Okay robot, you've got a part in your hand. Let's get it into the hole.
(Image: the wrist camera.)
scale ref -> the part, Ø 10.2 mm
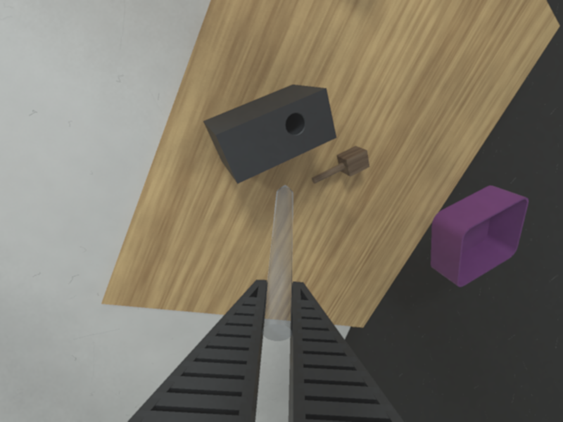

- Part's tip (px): (285, 186)
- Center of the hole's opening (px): (295, 124)
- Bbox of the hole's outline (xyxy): [285, 113, 304, 134]
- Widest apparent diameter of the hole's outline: 22 px
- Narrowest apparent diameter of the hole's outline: 19 px
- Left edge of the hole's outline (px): (285, 125)
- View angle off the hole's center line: 26 degrees
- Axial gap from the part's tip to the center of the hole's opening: 20 mm
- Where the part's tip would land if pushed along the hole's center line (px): (274, 176)
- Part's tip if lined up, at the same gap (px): (309, 129)
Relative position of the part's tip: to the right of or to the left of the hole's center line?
Left
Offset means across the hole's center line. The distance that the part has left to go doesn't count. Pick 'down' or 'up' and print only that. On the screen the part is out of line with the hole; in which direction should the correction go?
up
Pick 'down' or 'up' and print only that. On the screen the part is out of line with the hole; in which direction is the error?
down
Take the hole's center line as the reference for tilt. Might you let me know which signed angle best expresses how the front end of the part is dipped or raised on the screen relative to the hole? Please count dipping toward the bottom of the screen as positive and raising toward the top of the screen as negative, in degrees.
-8°
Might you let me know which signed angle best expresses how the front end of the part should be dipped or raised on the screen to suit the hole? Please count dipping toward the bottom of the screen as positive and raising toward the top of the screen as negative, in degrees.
+8°
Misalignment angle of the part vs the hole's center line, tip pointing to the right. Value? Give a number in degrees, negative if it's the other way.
24
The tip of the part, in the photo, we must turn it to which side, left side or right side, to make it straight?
left
